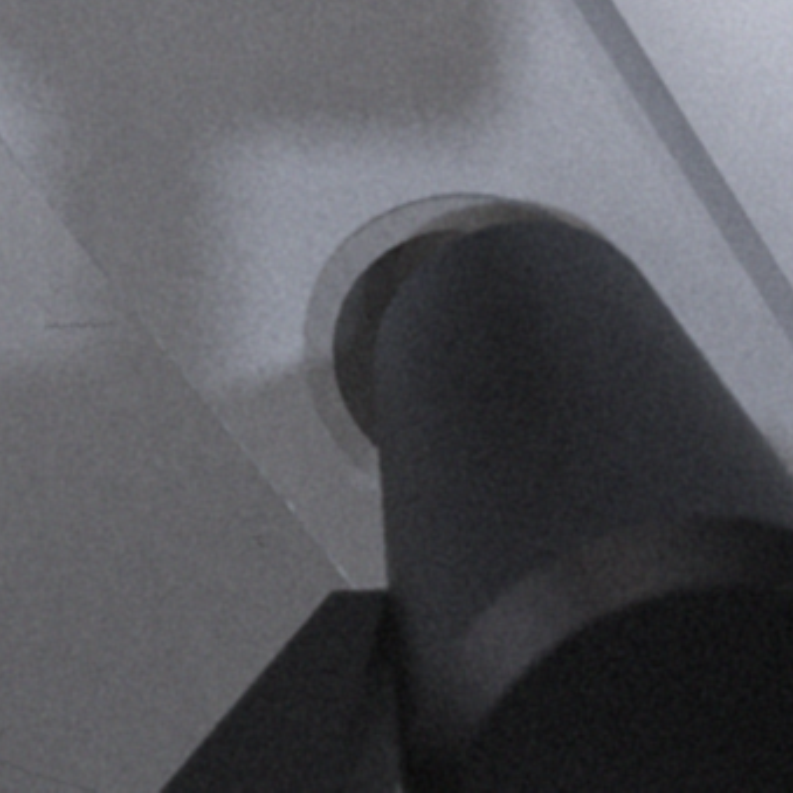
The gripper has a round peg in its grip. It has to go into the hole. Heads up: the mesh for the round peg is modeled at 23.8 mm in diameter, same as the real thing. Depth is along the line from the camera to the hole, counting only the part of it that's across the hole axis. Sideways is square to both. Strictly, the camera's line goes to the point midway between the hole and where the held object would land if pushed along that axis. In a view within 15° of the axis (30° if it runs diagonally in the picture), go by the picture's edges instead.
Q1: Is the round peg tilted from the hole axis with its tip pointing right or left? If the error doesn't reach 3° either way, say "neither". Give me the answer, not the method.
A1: Left

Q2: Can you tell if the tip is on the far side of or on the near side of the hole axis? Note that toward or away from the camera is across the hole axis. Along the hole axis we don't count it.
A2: Near side

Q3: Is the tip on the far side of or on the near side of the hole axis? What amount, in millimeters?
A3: 5.5 mm to the near side

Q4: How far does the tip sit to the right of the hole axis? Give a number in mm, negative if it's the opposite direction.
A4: 3.3

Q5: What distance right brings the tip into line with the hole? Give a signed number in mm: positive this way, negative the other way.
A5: -3.3

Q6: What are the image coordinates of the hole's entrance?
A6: [472, 363]

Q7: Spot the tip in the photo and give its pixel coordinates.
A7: [521, 350]

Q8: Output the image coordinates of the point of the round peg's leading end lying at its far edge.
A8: [475, 453]

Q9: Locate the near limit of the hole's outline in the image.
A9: [529, 242]

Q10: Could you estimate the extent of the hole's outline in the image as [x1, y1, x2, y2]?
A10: [332, 228, 612, 488]

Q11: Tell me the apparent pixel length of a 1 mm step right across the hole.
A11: 11.4

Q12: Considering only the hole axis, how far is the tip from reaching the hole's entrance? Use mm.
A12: 5.5 mm

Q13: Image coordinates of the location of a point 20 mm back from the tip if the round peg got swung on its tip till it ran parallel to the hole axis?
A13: [470, 468]

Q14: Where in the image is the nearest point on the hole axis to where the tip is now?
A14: [458, 389]

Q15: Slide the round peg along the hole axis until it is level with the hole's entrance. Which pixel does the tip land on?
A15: [531, 326]

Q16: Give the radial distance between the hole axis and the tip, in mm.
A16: 6.4

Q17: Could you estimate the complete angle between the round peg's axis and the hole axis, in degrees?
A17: 18.0
